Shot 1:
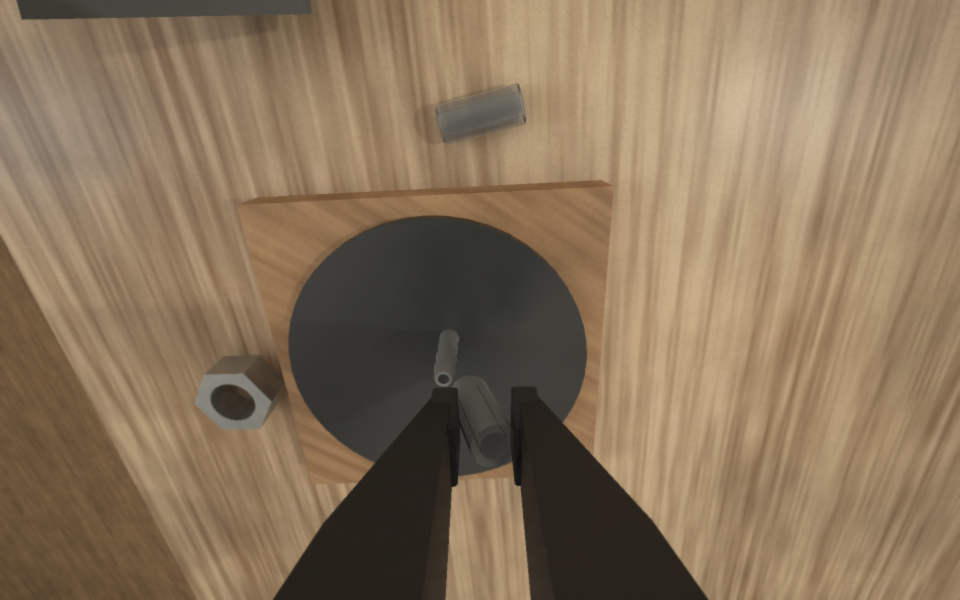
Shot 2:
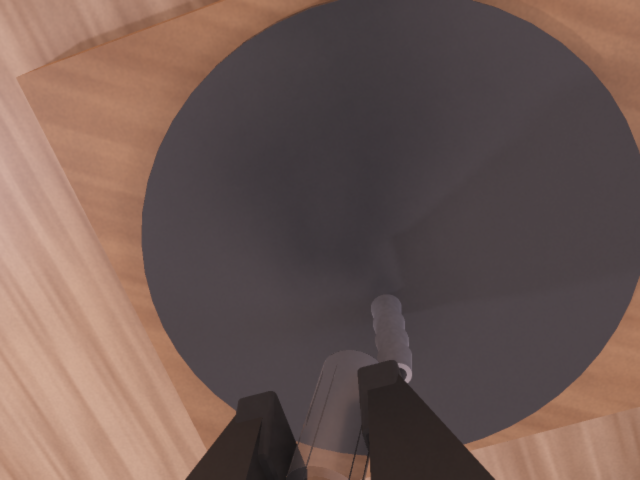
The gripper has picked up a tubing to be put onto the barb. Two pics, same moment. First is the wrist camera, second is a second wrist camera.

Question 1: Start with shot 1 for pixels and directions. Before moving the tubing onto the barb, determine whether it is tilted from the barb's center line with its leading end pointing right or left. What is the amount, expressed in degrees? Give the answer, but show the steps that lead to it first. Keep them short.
Leading end at (468, 393)
20 mm back along its center line: (487, 433)
If it were straight, that would be at (466, 441)
The difference has a component of 20.6 px right
At about 4.08 px/mm, that's 20.6 / 4.08 = 5.0 mm
Its tail end leans asin(5.0 / 20) = 14° that way, so its leading end points left
=> Left, 14 degrees
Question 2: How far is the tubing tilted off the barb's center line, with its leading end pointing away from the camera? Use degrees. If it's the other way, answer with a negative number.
7
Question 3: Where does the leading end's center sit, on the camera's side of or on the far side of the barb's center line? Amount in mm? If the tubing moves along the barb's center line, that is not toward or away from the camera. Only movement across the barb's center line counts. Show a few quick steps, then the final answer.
Shot 1: leading end at (468, 393), barb at (443, 379)
Shot 2: leading end at (354, 373), barb at (397, 375)
Let g be the gap along the axis, d the offset away from shot 1's camera, and s the offset to the right in shot 1
s ≈ 7.5 mm
In shot 1 it looks 3.0 mm out along the axis: 0.56 g + 0.83 d - 0.04 s = 3.0
In shot 2 it looks -1.5 mm out along the axis: 0.58 g - 0.82 d = -1.5
Solving: g = 1.6 mm, d = 2.9 mm
=> Far side, 2.9 mm
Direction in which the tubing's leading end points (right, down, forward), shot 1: [-0.26, -0.29, 0.92]
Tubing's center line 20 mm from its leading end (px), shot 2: (330, 463)
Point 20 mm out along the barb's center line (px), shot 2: (410, 450)
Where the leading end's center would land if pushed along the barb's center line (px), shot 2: (354, 368)
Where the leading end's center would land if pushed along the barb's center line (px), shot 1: (468, 389)
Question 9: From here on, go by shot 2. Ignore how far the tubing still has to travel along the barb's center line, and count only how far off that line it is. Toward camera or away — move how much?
2.5 mm away from the camera.
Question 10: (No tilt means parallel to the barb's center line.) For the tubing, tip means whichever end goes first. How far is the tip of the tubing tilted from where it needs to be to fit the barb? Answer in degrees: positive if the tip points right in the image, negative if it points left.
+14°
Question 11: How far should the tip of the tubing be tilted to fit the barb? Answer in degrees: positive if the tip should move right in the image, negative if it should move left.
-14°
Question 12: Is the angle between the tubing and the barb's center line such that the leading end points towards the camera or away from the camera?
Towards
